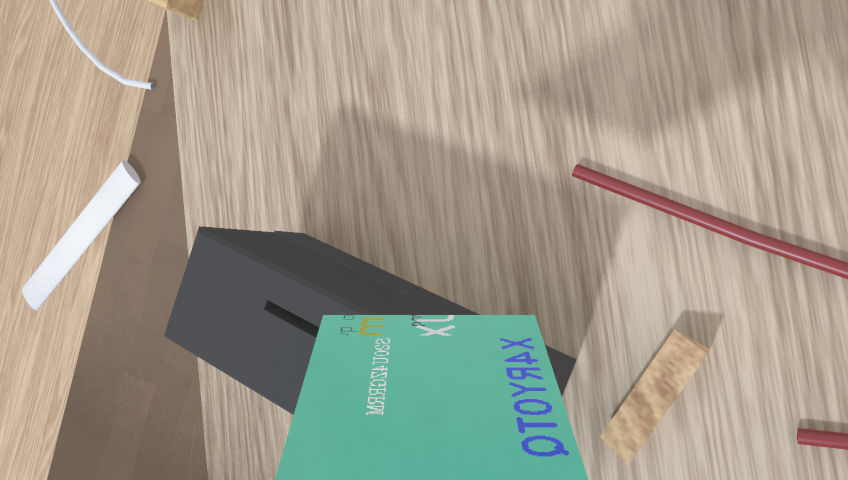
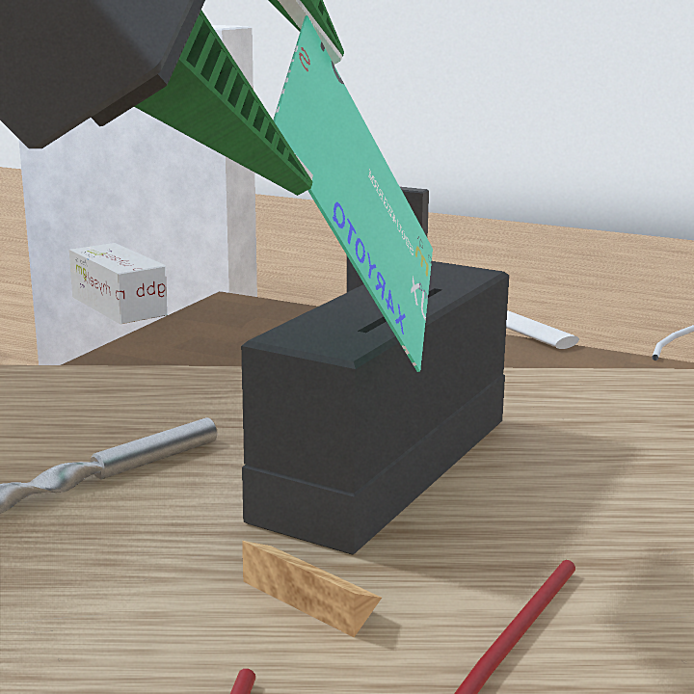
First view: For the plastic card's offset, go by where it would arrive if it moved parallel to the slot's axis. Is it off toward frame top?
Yes

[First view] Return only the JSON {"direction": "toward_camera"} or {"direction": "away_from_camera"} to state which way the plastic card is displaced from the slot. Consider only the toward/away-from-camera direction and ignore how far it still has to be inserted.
{"direction": "toward_camera"}

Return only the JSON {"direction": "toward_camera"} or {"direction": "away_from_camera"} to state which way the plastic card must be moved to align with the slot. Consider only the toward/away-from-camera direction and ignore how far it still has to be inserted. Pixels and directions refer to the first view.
{"direction": "away_from_camera"}

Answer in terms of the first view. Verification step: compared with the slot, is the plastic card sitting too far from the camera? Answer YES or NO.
NO

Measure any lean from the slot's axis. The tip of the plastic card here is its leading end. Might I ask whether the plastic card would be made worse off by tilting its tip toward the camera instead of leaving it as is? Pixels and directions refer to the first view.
No

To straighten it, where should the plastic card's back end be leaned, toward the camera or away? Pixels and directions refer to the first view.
It should be leaned away from the camera.

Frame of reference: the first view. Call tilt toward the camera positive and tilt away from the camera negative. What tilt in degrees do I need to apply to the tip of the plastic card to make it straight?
+21°

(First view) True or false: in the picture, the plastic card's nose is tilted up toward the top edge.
True

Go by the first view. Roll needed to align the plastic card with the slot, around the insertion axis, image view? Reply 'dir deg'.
cw 17
